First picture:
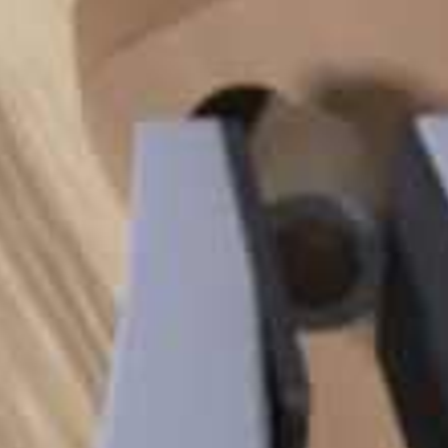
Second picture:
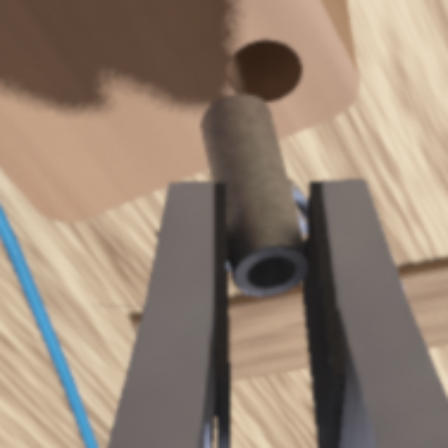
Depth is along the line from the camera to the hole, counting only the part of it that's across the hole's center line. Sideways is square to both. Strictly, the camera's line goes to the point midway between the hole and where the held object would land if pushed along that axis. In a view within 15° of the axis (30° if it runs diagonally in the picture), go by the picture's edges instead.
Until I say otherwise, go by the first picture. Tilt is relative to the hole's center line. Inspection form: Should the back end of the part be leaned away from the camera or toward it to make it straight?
The back end should be leaned 9° away from the camera.
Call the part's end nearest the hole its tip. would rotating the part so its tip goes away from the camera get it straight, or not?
no
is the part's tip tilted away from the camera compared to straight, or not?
yes
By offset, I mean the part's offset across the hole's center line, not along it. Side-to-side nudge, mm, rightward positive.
-4.1 mm
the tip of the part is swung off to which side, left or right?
right
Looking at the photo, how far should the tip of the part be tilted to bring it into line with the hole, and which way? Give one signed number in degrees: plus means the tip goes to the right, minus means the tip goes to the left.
-5°
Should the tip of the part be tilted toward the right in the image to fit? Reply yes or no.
no
